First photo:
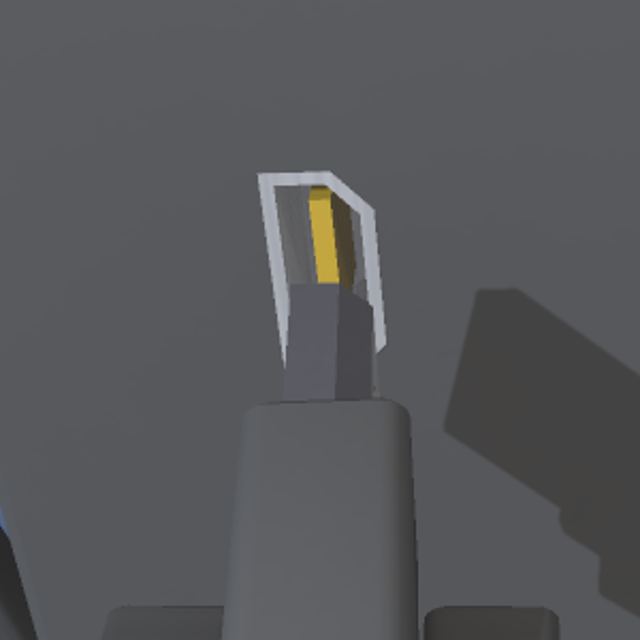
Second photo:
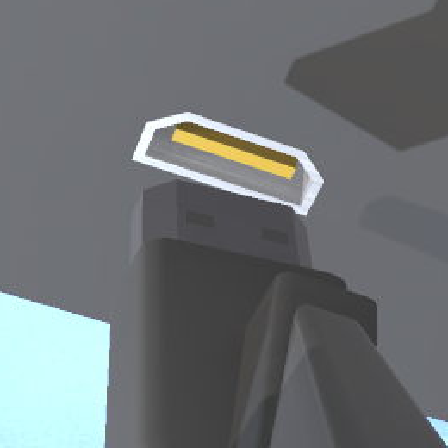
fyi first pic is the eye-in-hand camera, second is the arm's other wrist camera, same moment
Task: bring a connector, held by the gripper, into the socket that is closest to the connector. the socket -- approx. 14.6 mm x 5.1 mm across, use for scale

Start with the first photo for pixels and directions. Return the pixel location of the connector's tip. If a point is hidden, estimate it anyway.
(339, 361)

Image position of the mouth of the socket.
(326, 279)

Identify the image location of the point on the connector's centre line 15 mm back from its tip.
(331, 584)

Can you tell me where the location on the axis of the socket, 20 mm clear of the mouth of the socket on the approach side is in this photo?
(287, 509)

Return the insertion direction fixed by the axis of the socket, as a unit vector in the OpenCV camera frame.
[0.00, -0.52, 0.85]

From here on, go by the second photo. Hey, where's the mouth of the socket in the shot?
(233, 160)

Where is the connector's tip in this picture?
(224, 211)

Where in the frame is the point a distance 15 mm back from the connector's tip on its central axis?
(235, 357)

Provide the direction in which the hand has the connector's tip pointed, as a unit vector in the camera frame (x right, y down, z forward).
[-0.17, -0.53, 0.83]

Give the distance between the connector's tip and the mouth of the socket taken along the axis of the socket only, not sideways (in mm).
8.4 mm

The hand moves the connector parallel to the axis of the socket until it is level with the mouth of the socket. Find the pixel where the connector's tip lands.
(236, 145)

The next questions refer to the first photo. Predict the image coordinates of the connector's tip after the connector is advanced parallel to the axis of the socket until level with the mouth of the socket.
(351, 275)

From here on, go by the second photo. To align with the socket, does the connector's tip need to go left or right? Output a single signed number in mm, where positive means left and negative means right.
0.1

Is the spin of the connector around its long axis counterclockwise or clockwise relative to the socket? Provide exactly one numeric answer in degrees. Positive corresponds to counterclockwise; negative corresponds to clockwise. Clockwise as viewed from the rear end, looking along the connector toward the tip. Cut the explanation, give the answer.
-2

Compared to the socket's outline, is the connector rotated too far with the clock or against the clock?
with

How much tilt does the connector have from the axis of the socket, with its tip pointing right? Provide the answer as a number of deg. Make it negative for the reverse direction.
-10

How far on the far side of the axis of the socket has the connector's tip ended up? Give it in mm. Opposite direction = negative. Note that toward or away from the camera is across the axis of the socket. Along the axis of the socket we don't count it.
-1.7

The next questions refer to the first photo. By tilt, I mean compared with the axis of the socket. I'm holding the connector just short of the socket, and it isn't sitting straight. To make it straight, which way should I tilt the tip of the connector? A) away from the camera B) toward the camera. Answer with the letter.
A

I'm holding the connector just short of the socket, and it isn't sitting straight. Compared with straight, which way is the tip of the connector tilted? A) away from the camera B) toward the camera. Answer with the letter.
B
